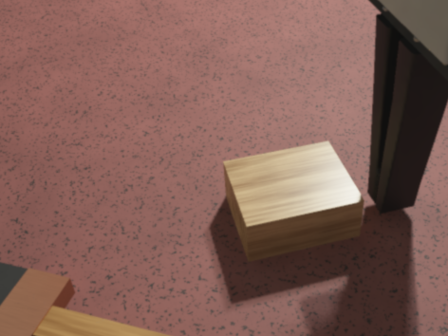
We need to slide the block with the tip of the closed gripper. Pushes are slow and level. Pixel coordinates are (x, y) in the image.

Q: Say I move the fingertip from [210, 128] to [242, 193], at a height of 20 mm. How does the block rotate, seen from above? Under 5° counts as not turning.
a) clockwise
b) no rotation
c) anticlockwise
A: c
